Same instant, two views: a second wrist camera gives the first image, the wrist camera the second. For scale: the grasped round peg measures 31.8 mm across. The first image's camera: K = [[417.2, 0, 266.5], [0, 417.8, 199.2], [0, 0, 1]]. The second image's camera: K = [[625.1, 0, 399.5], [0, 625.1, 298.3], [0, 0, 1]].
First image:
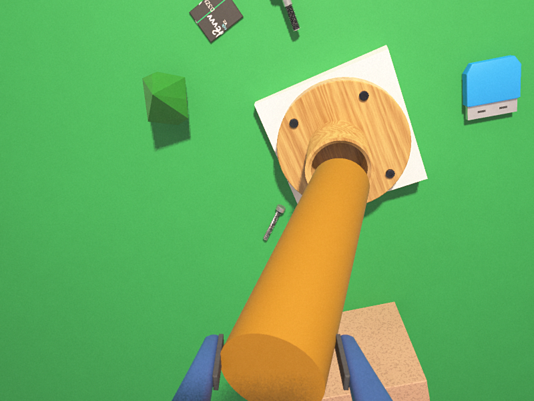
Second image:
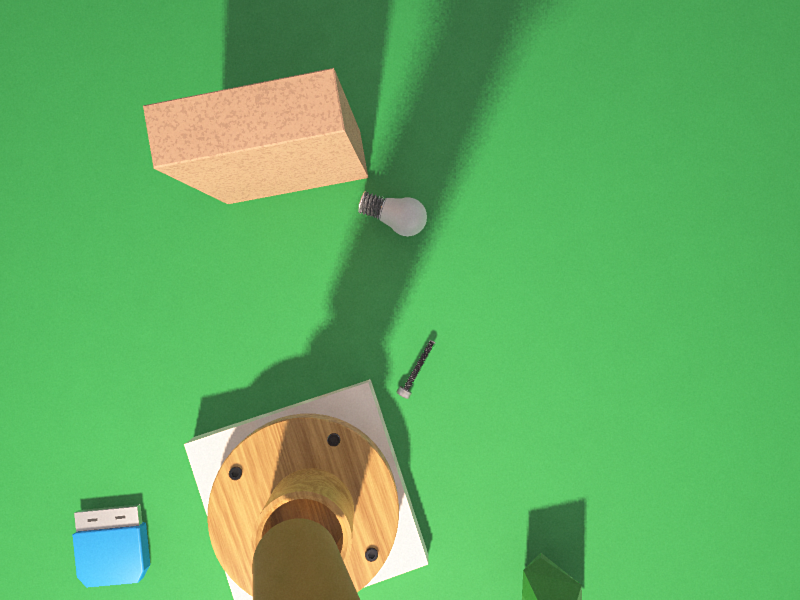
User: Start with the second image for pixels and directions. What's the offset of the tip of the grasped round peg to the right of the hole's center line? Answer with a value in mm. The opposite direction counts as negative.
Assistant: 0.2

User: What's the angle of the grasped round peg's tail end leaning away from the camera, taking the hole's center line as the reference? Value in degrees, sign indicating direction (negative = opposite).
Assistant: -5

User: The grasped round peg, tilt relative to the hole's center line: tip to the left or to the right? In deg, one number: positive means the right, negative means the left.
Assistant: -9

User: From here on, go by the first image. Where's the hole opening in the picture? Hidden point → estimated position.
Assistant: (339, 171)

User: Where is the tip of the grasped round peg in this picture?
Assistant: (340, 185)

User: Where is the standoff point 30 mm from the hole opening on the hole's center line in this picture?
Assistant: (340, 191)

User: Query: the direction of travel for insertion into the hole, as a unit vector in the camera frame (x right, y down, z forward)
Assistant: [0.13, -0.42, 0.90]

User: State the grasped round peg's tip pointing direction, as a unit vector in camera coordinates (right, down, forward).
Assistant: [0.30, -0.45, 0.84]

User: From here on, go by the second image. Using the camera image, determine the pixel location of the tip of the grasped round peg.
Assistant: (296, 562)

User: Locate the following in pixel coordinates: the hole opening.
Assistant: (301, 541)

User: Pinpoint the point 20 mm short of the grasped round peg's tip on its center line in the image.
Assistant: (300, 581)

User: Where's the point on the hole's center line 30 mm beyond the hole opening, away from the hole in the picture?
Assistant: (292, 570)

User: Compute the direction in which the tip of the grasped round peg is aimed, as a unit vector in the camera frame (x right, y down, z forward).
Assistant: [-0.23, 0.08, 0.97]

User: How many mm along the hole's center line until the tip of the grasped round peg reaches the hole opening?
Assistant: 21.9 mm

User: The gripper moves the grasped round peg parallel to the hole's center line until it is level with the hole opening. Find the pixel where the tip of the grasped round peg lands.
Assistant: (302, 541)

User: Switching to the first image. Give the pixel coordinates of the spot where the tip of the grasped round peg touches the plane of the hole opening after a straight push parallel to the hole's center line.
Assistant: (338, 171)
